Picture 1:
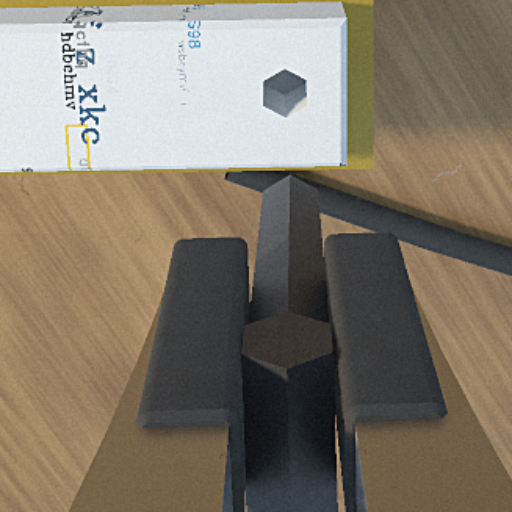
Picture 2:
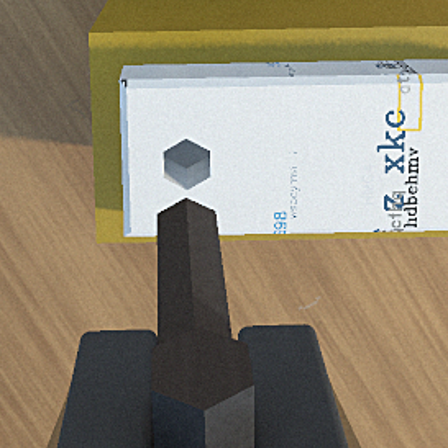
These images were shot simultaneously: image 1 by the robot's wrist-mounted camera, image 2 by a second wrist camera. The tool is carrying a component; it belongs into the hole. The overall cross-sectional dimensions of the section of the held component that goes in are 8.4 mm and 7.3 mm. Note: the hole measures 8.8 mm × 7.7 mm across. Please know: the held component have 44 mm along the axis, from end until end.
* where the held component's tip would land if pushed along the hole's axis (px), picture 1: (286, 111)
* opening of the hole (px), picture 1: (285, 93)
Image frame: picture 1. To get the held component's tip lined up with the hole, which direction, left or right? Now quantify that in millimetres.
0.0 mm
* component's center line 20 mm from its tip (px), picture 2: (194, 335)
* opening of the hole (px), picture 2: (186, 164)
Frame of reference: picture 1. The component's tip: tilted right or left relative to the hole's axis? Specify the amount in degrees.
1° right
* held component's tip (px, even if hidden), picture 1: (291, 204)
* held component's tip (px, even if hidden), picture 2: (186, 224)
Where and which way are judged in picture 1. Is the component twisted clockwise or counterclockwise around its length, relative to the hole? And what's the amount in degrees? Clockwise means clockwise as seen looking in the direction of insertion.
1° counterclockwise
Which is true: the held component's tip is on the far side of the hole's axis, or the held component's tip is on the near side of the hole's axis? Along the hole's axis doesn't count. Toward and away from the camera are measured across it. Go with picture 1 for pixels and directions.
far side
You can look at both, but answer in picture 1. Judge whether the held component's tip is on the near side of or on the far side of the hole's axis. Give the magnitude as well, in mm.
3.2 mm to the far side
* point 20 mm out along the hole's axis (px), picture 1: (288, 146)
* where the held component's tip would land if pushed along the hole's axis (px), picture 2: (185, 145)
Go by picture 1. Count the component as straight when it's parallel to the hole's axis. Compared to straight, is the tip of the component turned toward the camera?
No
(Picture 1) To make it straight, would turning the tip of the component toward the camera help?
Yes
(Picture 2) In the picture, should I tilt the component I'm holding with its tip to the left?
No
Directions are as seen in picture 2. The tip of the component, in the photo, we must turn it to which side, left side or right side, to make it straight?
right
